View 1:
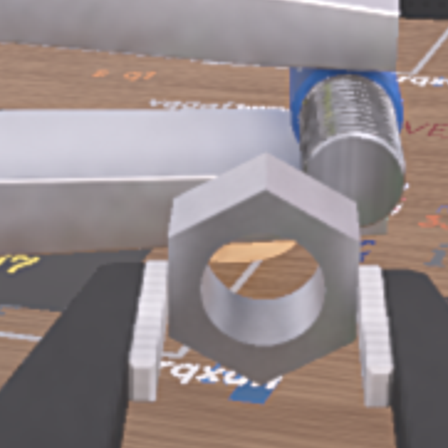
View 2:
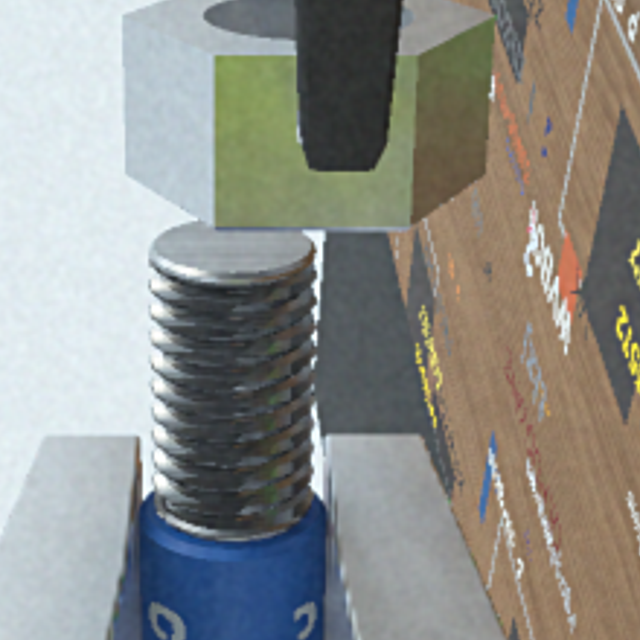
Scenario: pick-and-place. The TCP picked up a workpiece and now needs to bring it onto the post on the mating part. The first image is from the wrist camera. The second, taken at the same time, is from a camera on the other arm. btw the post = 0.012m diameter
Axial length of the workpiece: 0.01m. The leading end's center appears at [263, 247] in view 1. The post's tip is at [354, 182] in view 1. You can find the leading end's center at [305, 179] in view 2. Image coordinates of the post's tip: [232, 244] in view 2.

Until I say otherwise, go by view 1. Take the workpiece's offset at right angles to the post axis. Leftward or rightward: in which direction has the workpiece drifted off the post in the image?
Leftward
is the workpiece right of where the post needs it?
no
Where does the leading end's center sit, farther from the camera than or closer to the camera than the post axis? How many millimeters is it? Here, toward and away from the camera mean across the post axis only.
3.8 mm farther
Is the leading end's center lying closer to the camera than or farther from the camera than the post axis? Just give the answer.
farther
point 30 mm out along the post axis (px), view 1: [367, 306]
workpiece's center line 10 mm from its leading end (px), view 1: [262, 289]
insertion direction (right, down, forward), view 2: [0.00, 0.91, 0.40]
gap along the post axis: 7.9 mm
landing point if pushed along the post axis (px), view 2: [303, 297]
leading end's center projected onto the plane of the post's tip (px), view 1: [264, 217]
